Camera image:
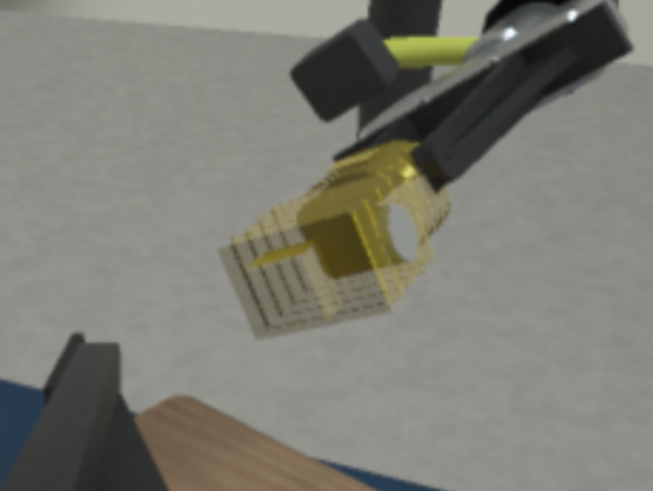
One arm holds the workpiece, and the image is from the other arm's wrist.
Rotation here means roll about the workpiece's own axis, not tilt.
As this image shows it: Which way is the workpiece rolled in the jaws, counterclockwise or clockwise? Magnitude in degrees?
Clockwise, 11 deg
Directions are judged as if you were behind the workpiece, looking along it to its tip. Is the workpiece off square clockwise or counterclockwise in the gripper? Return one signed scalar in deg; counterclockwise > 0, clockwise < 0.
11
